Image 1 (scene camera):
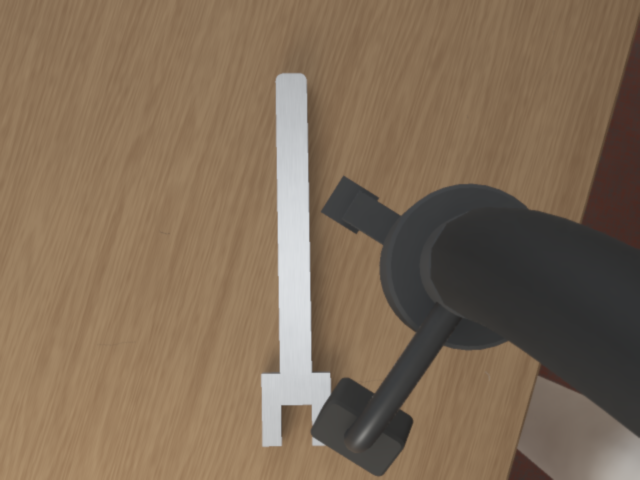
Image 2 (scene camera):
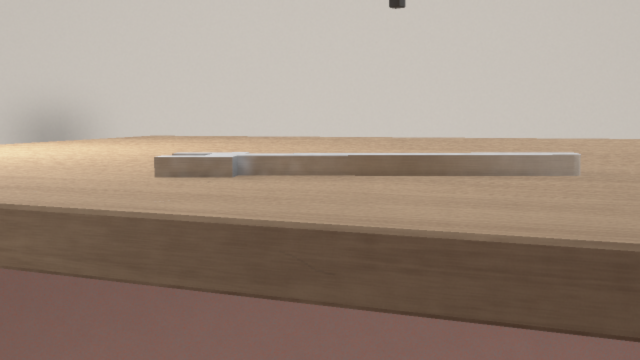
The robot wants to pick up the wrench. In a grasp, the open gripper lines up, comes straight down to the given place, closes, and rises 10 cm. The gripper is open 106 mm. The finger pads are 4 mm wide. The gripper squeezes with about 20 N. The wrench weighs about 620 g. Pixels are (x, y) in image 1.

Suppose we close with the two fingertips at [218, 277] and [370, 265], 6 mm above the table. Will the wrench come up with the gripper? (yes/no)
yes
